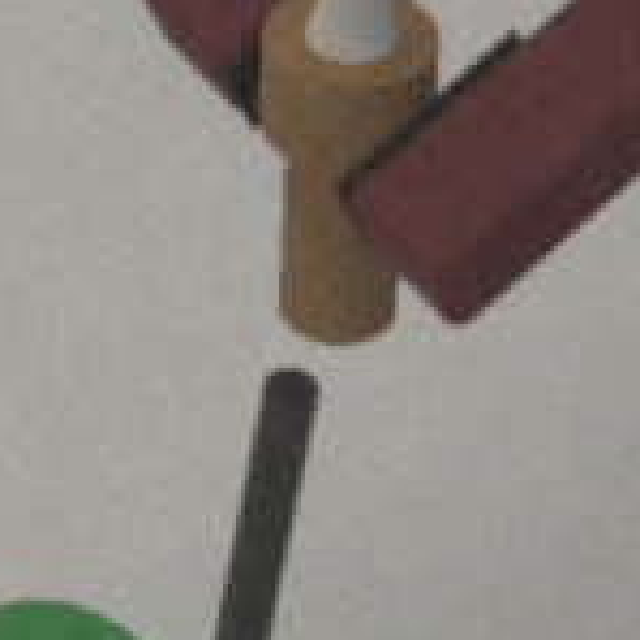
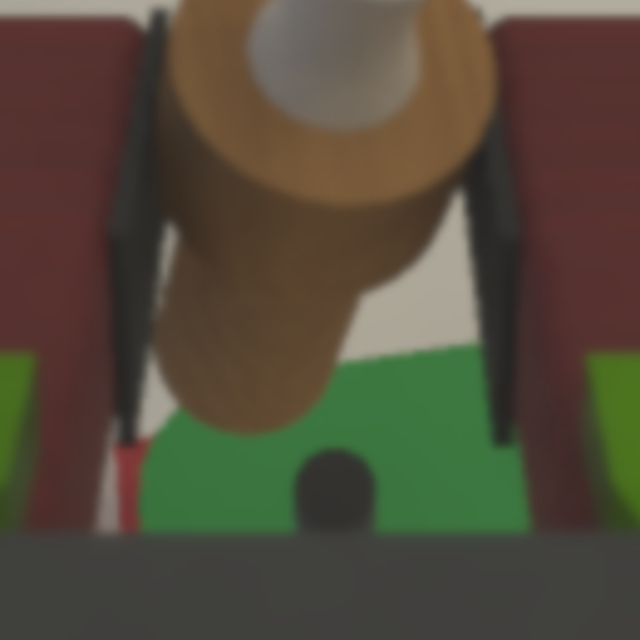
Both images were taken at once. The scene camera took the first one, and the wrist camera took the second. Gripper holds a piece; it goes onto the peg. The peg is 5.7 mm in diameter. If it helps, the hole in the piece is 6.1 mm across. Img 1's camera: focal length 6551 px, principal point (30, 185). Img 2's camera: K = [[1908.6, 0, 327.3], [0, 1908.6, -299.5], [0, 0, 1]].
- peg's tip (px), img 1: (291, 387)
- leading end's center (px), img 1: (337, 310)
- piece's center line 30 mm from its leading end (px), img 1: (350, 56)
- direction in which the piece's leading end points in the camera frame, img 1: [-0.01, 0.80, 0.60]
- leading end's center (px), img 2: (243, 346)
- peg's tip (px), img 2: (335, 488)
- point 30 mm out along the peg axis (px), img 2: (336, 271)
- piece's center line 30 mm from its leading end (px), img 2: (326, 80)
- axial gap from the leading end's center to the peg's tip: 17.1 mm
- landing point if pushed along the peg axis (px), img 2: (251, 462)
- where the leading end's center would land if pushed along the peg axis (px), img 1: (313, 431)

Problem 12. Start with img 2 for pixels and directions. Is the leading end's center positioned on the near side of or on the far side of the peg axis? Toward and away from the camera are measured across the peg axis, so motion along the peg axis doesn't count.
far side

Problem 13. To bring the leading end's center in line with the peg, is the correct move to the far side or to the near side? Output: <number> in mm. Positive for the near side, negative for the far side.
2.0

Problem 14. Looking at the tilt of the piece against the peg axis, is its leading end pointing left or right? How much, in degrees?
left, 10 degrees

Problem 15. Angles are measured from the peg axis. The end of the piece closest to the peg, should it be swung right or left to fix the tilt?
It should be swung right.

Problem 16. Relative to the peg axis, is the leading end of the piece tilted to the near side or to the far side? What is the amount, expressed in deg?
far side, 1 degree

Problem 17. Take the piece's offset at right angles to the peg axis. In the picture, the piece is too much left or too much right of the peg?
Too much left

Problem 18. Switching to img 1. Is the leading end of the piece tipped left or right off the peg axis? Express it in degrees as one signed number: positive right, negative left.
7

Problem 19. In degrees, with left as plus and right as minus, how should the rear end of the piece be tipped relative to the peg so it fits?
-7°
